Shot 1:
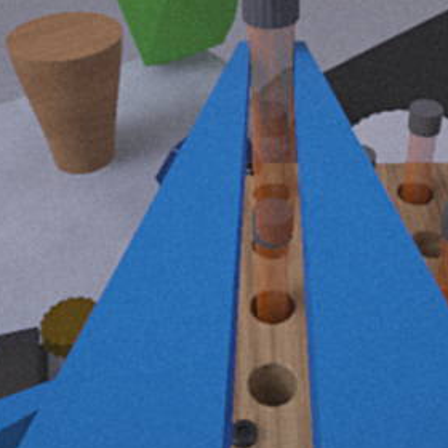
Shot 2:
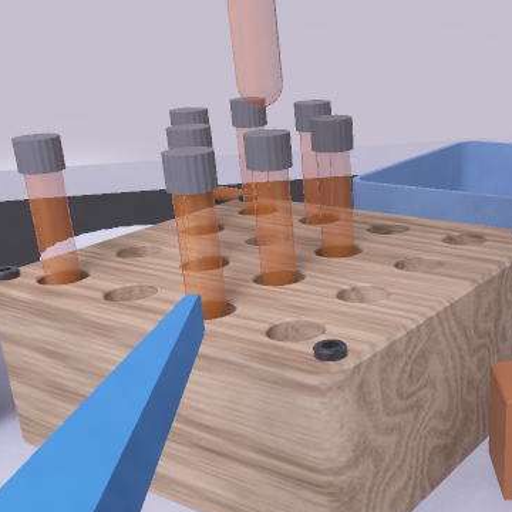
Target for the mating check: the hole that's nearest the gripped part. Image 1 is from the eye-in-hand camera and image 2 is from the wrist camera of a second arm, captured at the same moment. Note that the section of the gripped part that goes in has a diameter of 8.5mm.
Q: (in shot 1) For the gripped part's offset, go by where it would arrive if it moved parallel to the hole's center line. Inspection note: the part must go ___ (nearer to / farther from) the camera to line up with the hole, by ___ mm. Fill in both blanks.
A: Nearer to, 4.2 mm

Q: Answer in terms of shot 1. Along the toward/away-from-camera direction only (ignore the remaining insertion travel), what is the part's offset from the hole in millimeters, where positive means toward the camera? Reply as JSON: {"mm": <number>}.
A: {"mm": -4.2}
